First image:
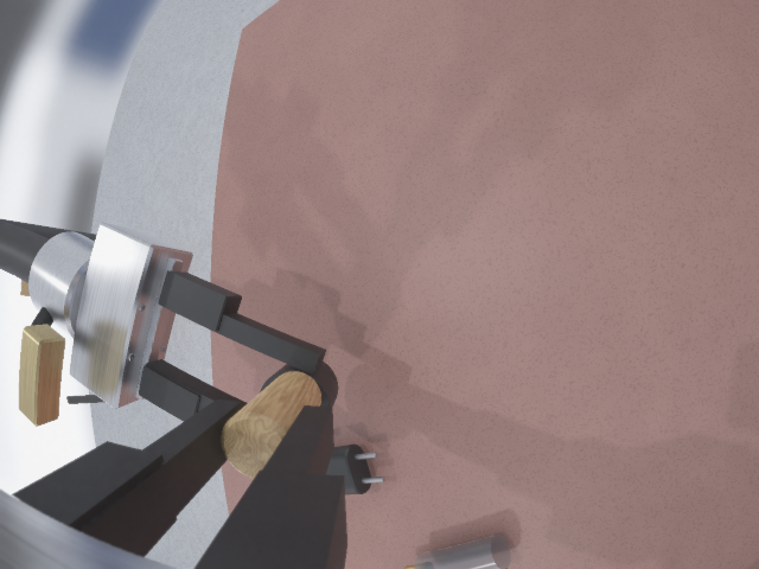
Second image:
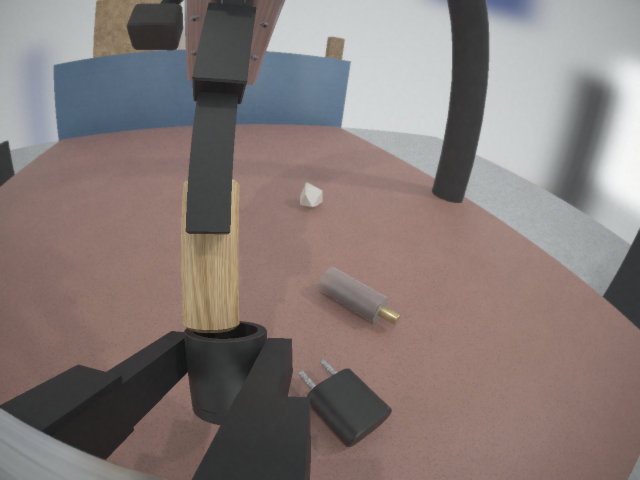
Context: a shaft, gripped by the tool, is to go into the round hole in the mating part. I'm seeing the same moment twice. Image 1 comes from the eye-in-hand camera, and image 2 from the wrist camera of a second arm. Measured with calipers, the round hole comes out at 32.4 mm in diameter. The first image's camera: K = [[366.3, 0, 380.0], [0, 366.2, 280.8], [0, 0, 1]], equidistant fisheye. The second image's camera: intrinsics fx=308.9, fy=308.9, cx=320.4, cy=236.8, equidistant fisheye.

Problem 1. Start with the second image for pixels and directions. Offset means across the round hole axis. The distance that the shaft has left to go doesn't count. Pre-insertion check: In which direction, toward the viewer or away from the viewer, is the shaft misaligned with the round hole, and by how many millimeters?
Away from the viewer, 3 mm
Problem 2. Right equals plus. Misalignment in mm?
-7 mm
